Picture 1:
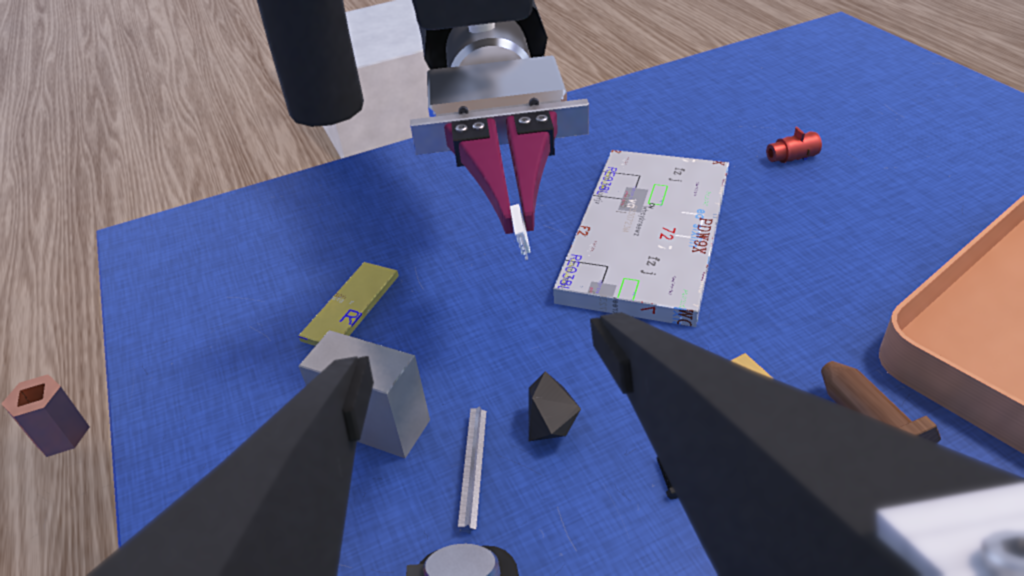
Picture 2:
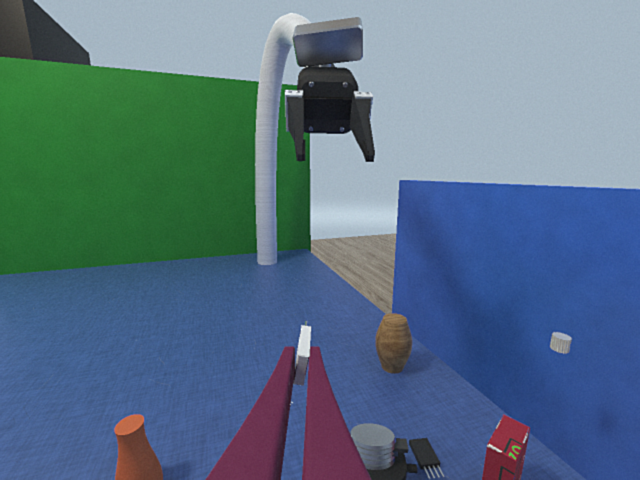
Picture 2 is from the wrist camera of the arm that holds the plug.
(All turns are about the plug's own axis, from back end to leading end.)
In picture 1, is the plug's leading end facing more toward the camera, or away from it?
toward

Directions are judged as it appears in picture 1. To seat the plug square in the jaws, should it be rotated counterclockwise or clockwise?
clockwise

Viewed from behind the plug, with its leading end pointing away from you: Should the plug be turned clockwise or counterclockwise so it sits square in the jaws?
counterclockwise

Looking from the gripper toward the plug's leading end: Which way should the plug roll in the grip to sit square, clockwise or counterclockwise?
counterclockwise
